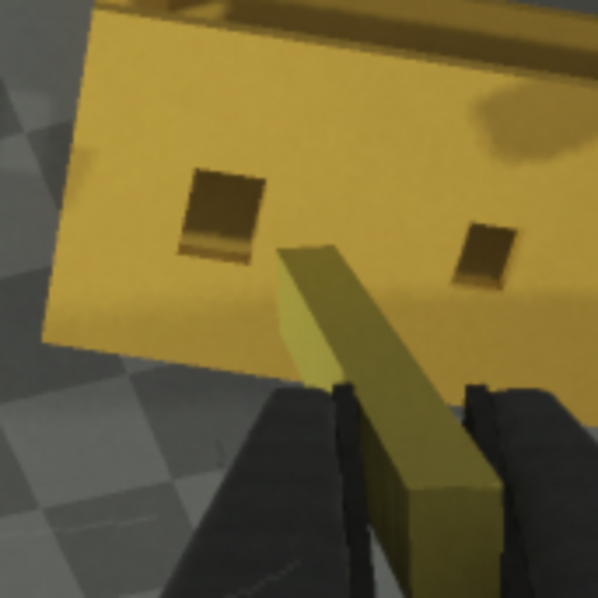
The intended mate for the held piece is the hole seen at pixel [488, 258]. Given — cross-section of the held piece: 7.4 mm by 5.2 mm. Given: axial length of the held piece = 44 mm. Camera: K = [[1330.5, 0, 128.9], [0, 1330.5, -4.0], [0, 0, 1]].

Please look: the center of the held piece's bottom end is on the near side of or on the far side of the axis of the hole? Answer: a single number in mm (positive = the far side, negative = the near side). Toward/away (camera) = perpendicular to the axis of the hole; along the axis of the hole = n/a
-14
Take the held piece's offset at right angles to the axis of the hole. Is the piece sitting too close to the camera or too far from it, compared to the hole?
Too close
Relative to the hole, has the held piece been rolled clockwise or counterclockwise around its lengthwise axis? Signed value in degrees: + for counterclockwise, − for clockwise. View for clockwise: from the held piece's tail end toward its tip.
+12
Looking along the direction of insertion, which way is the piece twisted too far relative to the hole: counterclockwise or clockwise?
counterclockwise
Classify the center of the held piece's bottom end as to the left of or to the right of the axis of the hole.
Left
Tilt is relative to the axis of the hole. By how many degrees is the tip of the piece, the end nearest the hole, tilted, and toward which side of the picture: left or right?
10° to the left
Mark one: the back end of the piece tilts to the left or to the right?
right
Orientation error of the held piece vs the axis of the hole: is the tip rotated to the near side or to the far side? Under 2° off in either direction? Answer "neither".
Far side
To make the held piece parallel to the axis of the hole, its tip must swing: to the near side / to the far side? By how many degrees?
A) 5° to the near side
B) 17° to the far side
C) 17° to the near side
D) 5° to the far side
C
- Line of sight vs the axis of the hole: 38°
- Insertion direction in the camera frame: [0.05, -0.42, 0.90]
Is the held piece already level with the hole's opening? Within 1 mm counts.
No
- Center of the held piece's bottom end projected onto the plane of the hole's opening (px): [293, 177]
